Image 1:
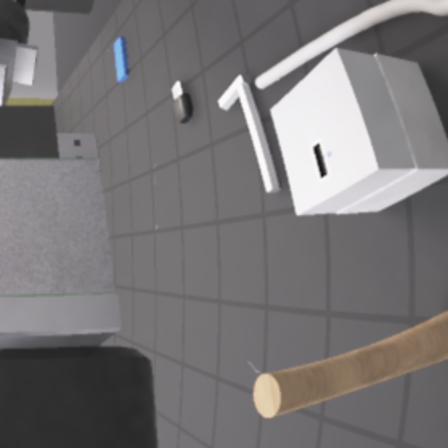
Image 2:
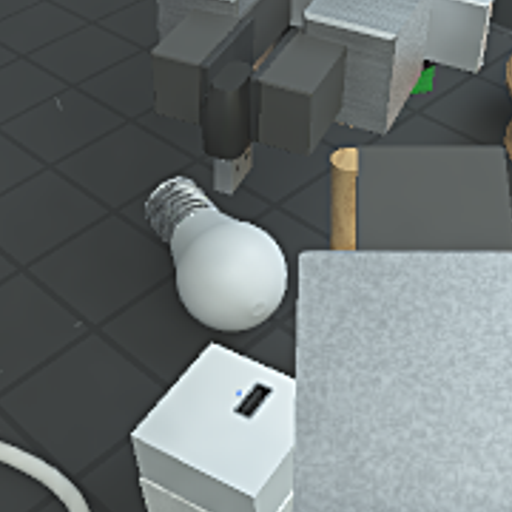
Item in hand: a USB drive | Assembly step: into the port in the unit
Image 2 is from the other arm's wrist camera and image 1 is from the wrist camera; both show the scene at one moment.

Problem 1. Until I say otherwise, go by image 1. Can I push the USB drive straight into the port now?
Not yet. Swing the USB drive's back end 4° toward the camera, pivoting on its tip. Turn it 8° clockwise, as seen from its back end. Move the USB drive 0.7 mm down in the image and 0.6 mm away from the camera. Then push it straight in.
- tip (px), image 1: (97, 155)
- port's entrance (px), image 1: (320, 160)
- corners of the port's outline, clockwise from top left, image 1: (311, 146), (319, 140), (329, 174), (320, 180)
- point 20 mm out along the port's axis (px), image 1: (277, 160)
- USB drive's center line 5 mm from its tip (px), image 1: (79, 155)
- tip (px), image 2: (233, 178)
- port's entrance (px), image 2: (253, 400)
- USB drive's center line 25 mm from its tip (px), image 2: (232, 92)
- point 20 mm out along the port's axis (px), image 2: (250, 355)
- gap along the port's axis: 83.2 mm
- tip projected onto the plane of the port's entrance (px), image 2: (250, 400)
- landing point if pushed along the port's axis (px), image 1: (321, 158)
